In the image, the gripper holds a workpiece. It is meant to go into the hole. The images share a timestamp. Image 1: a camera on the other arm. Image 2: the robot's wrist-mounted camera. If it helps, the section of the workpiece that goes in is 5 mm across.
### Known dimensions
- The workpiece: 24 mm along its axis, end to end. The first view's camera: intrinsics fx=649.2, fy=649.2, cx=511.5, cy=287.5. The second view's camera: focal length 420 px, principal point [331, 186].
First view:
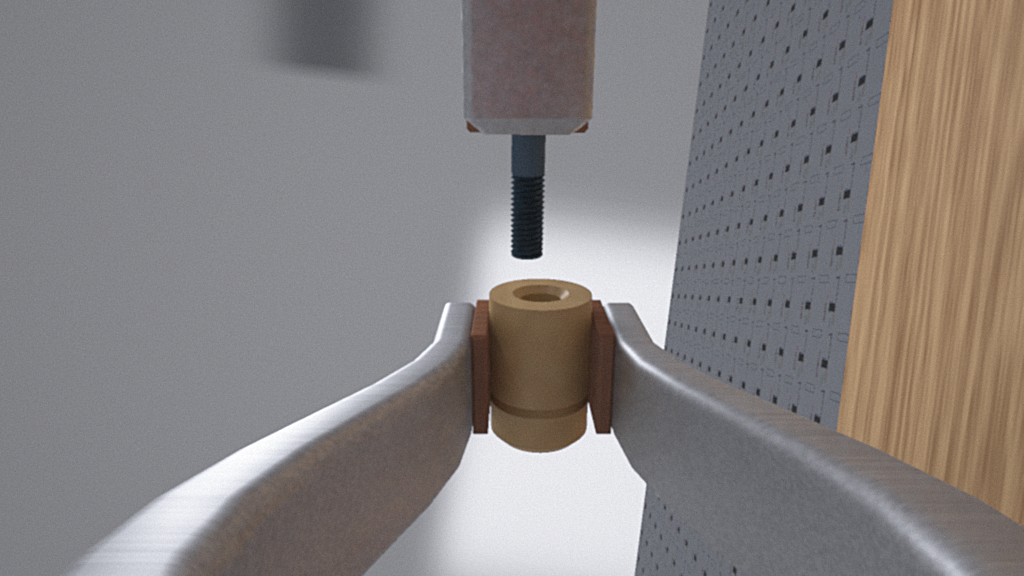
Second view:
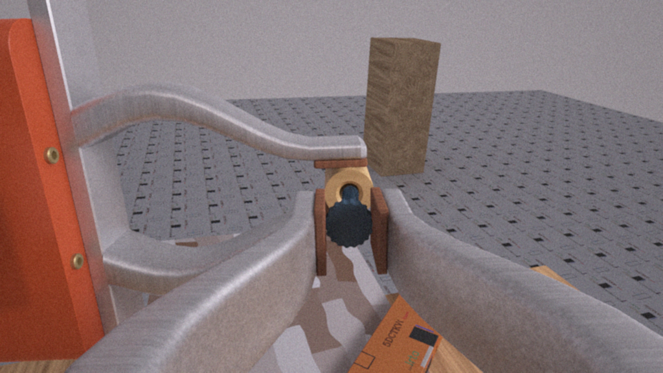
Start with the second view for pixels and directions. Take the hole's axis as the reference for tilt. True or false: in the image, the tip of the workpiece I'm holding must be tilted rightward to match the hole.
False

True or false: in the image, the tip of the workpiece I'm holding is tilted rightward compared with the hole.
True

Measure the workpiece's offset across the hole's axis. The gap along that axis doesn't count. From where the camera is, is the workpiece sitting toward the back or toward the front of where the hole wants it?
front

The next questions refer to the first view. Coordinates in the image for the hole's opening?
[540, 293]

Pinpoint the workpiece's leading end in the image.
[526, 255]

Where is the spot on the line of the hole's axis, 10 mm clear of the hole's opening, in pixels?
[541, 228]

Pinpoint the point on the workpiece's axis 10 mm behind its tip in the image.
[527, 189]

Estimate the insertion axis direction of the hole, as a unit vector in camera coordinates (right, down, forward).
[0.00, 0.95, 0.30]

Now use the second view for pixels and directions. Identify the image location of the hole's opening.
[349, 194]

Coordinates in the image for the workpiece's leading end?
[350, 193]

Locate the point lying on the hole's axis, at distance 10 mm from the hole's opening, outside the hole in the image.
[351, 204]

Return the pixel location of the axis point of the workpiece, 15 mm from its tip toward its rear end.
[349, 211]

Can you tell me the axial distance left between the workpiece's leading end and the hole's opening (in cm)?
0.60

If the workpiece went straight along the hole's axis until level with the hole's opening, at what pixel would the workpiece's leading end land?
[349, 187]

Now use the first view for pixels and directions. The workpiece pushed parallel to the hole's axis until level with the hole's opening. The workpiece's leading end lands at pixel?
[526, 293]
